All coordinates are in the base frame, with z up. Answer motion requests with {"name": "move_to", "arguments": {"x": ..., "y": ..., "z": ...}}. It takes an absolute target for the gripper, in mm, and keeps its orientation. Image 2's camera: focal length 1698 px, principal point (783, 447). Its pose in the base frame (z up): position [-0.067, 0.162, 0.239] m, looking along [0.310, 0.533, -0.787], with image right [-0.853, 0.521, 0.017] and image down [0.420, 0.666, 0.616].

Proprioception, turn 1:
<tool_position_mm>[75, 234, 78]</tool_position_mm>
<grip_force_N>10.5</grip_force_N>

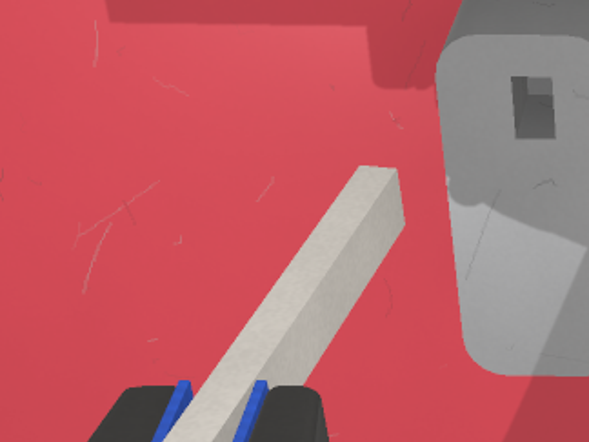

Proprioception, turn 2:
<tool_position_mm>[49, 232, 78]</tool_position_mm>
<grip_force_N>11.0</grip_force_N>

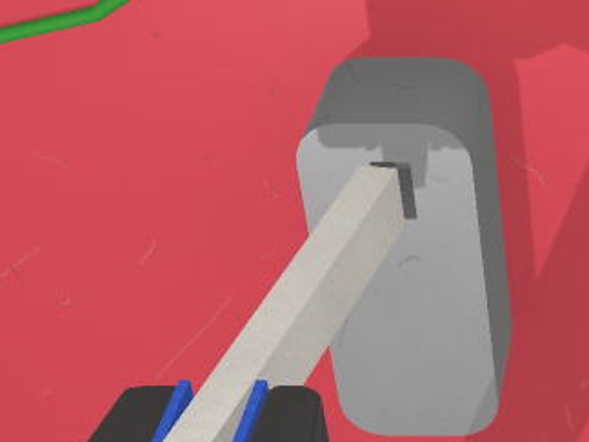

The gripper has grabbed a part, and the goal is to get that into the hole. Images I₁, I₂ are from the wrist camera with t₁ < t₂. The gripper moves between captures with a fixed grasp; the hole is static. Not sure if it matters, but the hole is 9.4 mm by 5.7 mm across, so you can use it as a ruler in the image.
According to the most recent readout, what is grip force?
11.0 N
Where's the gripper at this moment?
[49, 232, 78]
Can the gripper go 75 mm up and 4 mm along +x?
{"name": "move_to", "arguments": {"x": 53, "y": 232, "z": 153}}
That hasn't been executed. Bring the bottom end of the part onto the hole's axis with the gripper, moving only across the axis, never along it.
{"name": "move_to", "arguments": {"x": 51, "y": 235, "z": 78}}
